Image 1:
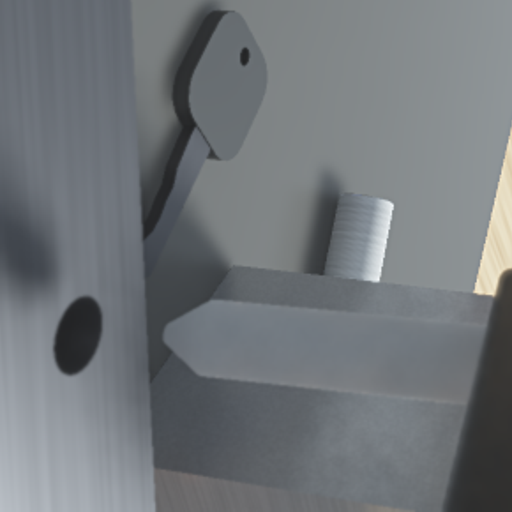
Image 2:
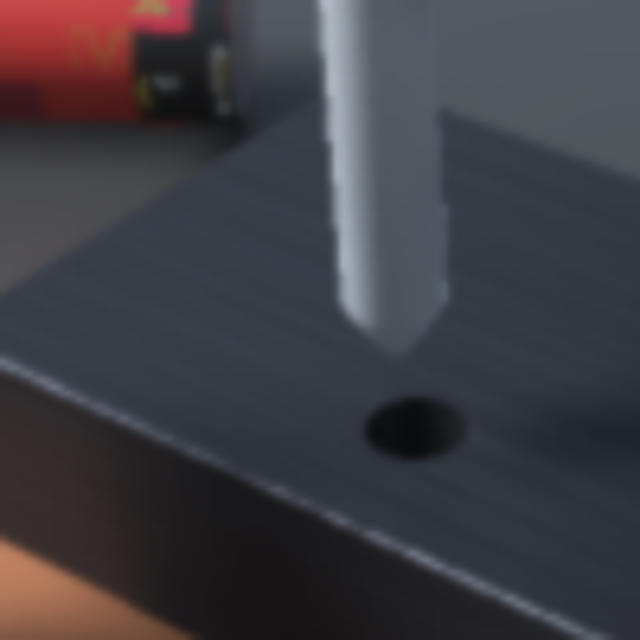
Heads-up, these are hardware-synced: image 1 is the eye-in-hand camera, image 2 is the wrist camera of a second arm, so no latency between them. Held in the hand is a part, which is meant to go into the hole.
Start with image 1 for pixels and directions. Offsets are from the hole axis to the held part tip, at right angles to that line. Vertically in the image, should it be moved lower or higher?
Lower
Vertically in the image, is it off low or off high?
High
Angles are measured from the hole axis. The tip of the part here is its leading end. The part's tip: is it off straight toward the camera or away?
Toward, by 2°.
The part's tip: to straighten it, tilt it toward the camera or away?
Away, by 2°.
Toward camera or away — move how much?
2.4 mm toward the camera.
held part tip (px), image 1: (168, 333)
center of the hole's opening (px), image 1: (78, 335)
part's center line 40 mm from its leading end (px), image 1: (458, 362)
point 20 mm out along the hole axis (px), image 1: (213, 354)
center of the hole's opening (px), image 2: (415, 428)
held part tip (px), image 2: (397, 346)
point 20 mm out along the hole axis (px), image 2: (411, 256)
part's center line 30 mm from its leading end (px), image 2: (382, 73)
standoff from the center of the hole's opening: 11.6 mm
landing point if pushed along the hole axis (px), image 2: (401, 444)
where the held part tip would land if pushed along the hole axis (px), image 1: (92, 323)
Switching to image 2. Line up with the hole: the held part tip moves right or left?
right
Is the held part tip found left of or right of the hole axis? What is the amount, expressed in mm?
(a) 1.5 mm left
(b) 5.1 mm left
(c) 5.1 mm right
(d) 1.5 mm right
a
